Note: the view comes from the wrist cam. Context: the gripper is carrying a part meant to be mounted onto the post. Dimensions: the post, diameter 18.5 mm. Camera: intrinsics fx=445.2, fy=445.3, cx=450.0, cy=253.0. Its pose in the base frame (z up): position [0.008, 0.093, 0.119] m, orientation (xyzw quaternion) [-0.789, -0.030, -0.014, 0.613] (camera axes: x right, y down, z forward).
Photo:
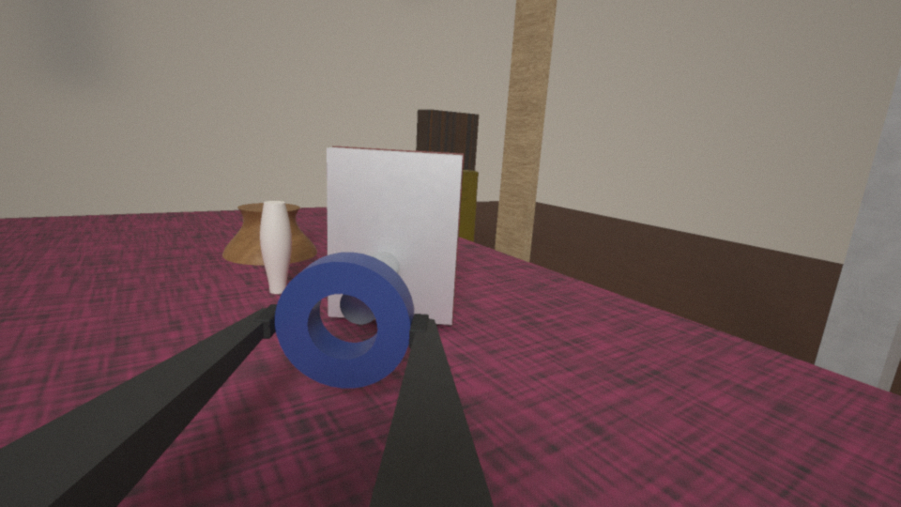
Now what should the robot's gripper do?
It's lined up and straight, so guide it straight on.
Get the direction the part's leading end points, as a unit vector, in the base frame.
[0.00, 1.00, 0.00]
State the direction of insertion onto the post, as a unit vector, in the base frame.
[0.00, 1.00, 0.00]
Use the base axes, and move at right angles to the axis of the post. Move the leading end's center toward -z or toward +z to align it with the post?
-z
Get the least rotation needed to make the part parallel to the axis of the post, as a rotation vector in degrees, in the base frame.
[0, 0, 0]
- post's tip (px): (359, 305)
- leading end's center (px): (352, 312)
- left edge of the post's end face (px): (339, 305)
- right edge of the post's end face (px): (379, 305)
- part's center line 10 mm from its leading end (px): (346, 321)
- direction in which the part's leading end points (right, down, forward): [0.03, -0.25, 0.97]
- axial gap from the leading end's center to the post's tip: 14.2 mm
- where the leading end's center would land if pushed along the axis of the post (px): (359, 301)
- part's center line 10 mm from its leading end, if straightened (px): (346, 321)
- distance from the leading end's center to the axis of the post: 2.2 mm
